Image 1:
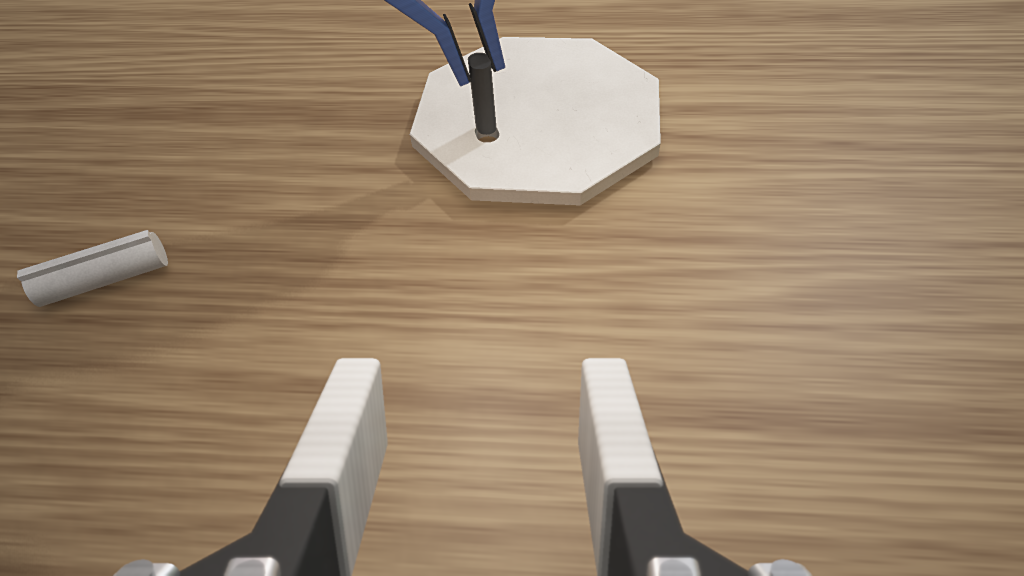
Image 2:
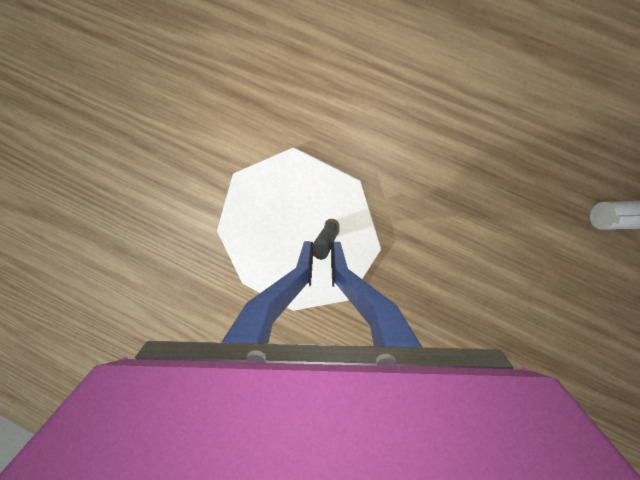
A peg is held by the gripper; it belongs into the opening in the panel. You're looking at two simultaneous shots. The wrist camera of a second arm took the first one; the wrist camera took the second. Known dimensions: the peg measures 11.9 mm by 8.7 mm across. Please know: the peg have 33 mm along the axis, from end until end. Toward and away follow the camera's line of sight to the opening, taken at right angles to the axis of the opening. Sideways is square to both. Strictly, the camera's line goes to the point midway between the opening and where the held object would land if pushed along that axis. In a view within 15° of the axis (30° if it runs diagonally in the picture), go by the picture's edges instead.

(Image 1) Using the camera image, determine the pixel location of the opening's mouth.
(487, 132)
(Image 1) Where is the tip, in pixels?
(485, 126)
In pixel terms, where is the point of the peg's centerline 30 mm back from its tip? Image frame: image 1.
(479, 67)
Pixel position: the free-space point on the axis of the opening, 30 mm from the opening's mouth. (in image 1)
(481, 75)
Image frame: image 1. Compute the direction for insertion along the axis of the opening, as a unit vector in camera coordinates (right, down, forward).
[0.05, 0.61, 0.79]
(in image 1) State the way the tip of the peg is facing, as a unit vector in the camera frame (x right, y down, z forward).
[0.05, 0.61, 0.79]
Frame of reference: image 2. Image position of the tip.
(330, 230)
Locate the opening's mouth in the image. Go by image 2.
(331, 228)
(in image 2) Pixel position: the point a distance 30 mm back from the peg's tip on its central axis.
(321, 247)
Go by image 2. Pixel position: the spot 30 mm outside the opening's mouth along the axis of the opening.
(322, 243)
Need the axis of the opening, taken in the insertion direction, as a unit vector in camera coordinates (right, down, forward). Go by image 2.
[0.22, -0.33, 0.92]
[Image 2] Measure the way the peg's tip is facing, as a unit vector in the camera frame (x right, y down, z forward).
[0.22, -0.33, 0.92]
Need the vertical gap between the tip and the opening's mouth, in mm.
3.0 mm
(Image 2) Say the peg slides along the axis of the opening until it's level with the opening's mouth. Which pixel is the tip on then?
(331, 229)
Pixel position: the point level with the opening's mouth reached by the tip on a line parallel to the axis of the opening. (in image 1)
(486, 131)
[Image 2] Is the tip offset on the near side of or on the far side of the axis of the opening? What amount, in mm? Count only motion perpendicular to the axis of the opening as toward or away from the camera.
far side, 0.8 mm
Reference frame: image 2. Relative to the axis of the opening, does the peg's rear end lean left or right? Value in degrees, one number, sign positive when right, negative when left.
0
